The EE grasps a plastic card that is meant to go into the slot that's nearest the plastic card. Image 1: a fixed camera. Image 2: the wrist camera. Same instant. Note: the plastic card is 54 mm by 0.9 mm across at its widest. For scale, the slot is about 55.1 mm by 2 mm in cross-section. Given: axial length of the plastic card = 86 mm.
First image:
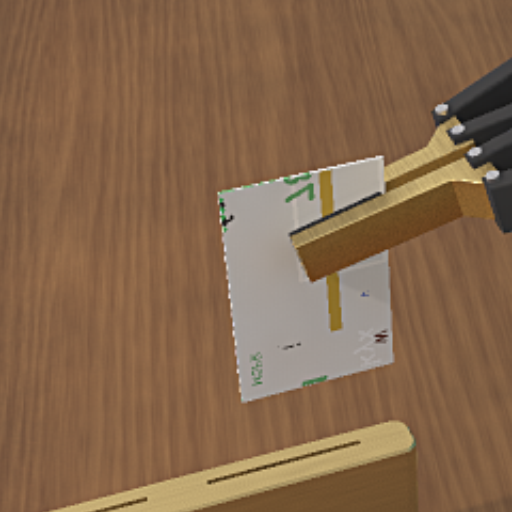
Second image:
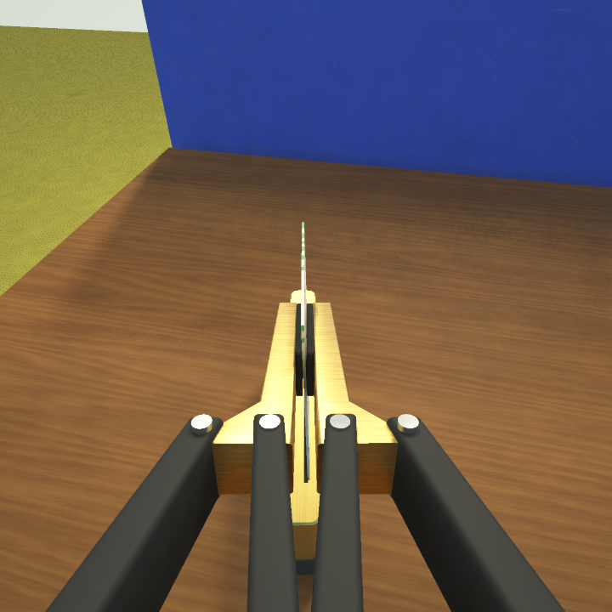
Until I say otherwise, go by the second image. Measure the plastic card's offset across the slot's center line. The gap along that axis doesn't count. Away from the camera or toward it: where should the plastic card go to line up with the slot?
Away from it
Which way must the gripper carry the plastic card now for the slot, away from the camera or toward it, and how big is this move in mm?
Away from the camera, 14.4 mm.
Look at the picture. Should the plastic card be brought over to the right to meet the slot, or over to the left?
left
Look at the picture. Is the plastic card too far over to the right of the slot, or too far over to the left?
right
